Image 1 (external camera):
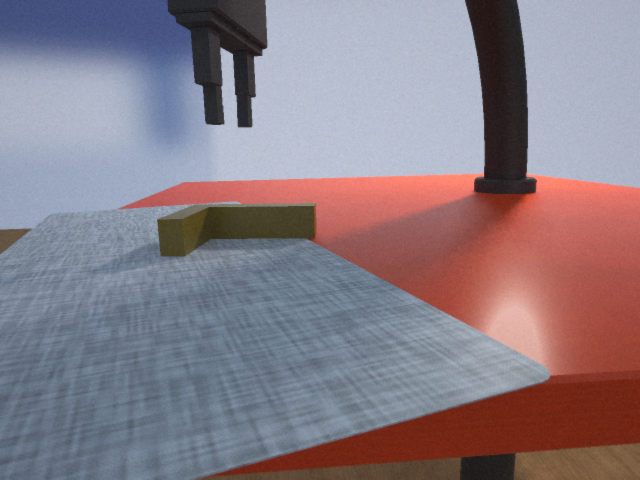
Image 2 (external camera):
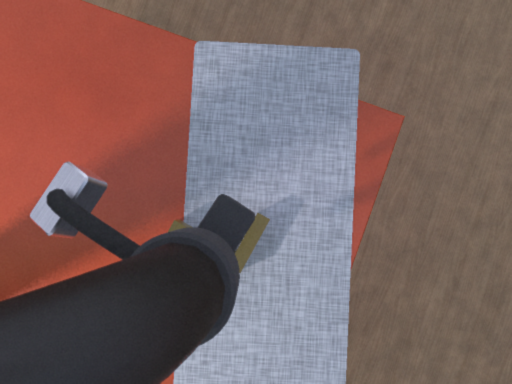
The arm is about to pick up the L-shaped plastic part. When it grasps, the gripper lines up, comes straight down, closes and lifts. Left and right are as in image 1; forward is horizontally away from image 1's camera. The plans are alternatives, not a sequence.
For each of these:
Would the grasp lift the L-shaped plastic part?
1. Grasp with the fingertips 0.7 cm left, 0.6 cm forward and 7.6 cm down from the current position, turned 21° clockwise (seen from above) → No
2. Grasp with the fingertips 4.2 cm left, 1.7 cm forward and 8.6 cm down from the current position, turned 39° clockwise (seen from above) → No
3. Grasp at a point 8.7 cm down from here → Yes
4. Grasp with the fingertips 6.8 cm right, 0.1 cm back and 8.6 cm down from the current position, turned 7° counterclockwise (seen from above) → Yes
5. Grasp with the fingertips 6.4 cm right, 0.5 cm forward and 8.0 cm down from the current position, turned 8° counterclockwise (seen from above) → Yes
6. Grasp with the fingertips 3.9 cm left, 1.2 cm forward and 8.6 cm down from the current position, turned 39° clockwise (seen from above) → No
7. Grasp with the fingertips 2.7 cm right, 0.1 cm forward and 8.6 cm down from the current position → Yes
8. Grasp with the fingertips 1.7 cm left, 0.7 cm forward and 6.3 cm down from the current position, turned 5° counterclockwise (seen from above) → No
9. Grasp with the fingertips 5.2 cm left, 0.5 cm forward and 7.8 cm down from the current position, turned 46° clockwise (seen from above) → No
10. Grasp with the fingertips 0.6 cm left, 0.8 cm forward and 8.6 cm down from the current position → Yes
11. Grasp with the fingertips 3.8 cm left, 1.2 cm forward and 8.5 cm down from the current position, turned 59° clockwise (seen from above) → No
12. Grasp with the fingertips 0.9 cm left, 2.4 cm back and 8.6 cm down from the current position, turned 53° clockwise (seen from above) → No
